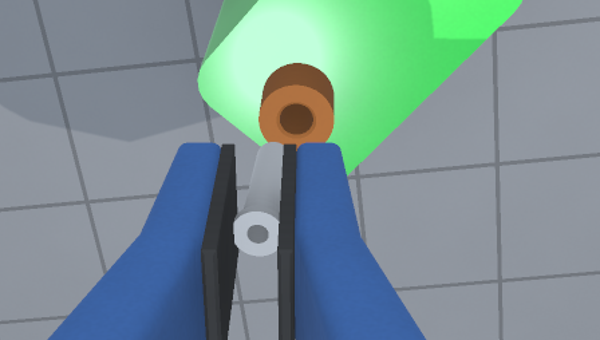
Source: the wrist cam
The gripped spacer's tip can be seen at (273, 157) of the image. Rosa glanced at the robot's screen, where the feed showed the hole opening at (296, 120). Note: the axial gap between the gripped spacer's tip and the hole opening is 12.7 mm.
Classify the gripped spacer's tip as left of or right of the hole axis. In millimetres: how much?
3.5 mm left
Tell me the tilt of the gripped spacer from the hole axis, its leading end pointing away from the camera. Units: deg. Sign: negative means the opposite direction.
-2.0
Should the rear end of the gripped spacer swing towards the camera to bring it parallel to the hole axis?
yes
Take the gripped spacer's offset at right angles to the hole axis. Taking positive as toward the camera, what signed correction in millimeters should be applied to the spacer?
+2.3 mm
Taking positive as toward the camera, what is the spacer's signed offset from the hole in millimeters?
-2.3 mm
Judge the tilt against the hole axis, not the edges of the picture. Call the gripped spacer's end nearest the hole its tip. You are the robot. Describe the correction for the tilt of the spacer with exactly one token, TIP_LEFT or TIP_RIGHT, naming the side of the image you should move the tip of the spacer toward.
TIP_LEFT
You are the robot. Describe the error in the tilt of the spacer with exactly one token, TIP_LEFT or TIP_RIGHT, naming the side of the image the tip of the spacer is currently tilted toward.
TIP_RIGHT
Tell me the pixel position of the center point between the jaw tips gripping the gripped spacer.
(260, 197)
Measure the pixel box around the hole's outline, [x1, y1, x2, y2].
[279, 105, 313, 135]
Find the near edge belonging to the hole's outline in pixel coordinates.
(298, 105)
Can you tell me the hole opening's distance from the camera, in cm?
18.7 cm
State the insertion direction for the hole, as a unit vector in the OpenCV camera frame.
[0.02, -0.48, 0.88]
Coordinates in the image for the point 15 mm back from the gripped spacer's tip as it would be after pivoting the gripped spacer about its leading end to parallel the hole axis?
(269, 195)
